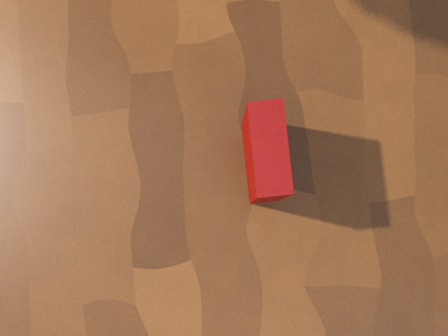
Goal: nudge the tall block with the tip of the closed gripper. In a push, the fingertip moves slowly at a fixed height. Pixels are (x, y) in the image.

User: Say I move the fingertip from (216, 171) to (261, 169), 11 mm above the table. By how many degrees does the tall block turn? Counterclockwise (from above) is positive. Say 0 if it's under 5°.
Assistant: 32
